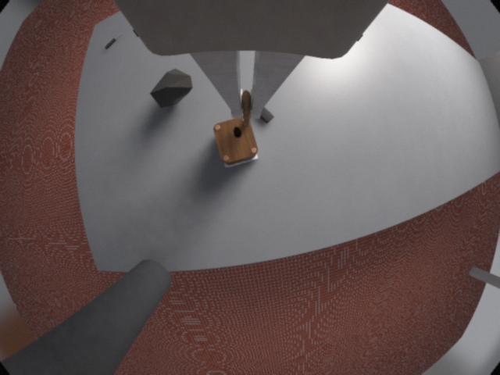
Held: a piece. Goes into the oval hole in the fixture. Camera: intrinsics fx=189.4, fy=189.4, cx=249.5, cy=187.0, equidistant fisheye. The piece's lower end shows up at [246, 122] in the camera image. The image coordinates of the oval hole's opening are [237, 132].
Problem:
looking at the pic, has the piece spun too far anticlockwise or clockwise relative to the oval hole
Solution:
clockwise
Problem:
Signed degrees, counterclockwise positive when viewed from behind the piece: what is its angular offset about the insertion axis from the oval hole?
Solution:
-17
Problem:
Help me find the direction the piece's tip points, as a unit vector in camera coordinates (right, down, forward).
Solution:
[-0.01, -0.06, 1.00]
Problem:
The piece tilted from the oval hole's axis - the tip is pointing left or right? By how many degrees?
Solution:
right, 1 degree
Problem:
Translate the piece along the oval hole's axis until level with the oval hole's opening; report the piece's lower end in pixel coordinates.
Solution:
[246, 123]
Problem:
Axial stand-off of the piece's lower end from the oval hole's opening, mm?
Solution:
Can't tell exactly from nearly end-on: roughly 0 to 6 mm. A look from the side would settle it.
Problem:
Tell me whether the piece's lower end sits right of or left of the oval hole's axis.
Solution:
right
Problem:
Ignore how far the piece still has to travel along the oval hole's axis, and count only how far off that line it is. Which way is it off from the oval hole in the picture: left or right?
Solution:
Right
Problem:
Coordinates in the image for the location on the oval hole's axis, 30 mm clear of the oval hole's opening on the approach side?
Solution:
[236, 125]
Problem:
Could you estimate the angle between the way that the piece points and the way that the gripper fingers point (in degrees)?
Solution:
2 degrees
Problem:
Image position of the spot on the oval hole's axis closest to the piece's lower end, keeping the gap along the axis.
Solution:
[237, 131]
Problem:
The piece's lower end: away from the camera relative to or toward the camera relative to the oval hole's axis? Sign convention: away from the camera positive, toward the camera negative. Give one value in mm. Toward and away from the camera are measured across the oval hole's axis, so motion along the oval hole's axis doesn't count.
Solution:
10.8
